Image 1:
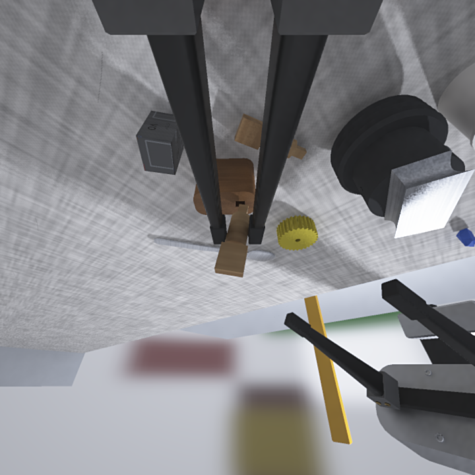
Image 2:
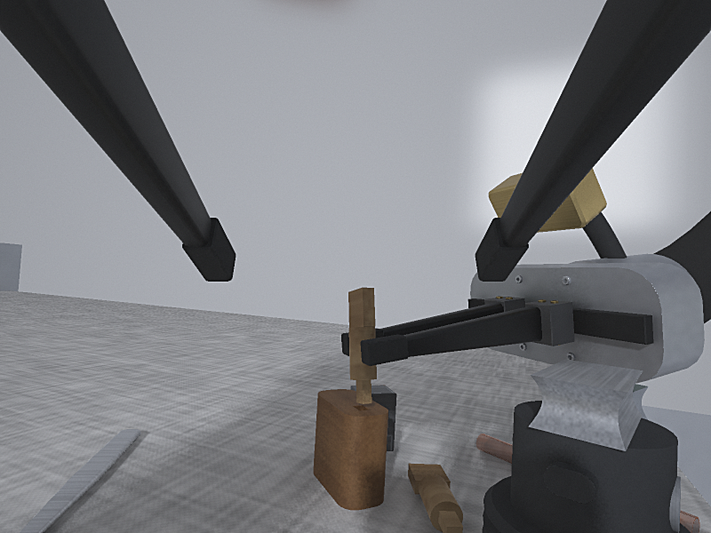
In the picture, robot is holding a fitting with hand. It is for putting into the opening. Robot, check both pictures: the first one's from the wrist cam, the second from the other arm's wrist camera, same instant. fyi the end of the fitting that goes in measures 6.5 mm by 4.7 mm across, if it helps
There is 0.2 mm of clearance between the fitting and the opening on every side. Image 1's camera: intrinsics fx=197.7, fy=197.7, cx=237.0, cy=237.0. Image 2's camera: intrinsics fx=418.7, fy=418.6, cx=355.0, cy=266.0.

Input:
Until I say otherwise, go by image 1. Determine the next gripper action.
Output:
Swing the fitting's tail end 10 deg to the right, pivoting on its tip. Move the fitting 2.6 mm to the left. Then slide it straight in.
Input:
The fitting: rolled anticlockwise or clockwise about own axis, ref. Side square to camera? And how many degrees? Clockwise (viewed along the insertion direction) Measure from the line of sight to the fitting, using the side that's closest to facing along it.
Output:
Hard to tell from this view: somewhere between 1 deg clockwise and 35 deg anticlockwise. A closer look or another angle would help.
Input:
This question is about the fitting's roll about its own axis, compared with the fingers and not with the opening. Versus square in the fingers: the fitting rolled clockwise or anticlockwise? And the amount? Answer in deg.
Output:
0 deg
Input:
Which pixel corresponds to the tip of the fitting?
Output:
[243, 206]
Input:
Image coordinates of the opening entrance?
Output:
[240, 203]
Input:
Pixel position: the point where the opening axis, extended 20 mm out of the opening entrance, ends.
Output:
[240, 225]
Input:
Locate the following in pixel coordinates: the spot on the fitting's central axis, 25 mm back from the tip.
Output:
[237, 234]
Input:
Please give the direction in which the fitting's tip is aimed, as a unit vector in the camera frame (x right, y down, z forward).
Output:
[0.18, -0.80, 0.58]
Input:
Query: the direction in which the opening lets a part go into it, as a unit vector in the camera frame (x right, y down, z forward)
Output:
[0.00, -0.81, 0.59]
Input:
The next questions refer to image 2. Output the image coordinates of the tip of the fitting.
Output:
[364, 402]
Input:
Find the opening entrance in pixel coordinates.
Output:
[361, 407]
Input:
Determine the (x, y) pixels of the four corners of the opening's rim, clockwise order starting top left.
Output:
[353, 406], [362, 405], [369, 409], [359, 410]
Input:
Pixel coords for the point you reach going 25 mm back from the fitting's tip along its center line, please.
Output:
[362, 347]
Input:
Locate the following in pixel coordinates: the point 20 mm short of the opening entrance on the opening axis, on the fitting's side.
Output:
[363, 364]
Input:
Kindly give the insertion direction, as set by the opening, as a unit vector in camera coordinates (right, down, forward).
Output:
[-0.06, 1.00, -0.04]
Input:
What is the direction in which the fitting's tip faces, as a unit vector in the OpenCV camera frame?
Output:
[0.03, 0.98, -0.19]
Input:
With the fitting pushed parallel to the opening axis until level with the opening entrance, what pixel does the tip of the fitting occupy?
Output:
[363, 409]
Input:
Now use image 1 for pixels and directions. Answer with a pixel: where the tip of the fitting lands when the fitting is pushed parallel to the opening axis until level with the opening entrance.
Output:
[243, 203]
